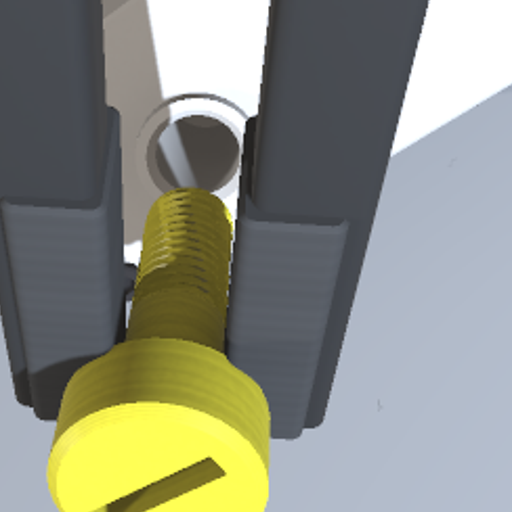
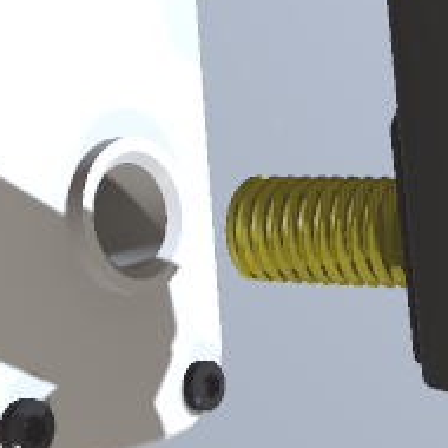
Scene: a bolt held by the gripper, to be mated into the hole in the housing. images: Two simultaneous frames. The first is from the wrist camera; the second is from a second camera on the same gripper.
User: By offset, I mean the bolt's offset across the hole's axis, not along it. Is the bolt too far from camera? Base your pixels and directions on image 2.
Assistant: Yes
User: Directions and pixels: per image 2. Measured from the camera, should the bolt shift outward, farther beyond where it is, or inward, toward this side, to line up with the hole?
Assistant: Inward
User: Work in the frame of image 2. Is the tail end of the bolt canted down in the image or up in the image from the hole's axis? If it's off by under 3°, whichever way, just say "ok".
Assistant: down
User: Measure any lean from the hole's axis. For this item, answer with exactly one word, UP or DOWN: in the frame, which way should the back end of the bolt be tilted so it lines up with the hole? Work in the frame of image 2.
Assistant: UP
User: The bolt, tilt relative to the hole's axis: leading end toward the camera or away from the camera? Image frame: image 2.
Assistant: toward
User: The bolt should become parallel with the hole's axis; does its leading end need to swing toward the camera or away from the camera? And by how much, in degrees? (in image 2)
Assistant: away, 5°
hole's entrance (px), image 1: [197, 158]
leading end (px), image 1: [189, 222]
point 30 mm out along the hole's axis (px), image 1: [185, 255]
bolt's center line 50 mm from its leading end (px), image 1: [157, 484]
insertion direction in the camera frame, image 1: [0.09, -0.56, 0.82]
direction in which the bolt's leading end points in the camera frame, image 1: [0.10, -0.65, 0.75]
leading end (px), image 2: [252, 228]
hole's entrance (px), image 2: [139, 215]
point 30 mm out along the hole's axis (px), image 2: [361, 200]
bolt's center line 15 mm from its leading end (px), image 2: [373, 231]
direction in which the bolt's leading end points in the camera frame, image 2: [-0.92, -0.03, 0.38]
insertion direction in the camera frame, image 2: [-0.89, 0.04, 0.46]
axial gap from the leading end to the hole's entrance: 14.0 mm
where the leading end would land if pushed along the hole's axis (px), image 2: [155, 233]
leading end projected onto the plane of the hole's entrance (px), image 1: [194, 180]
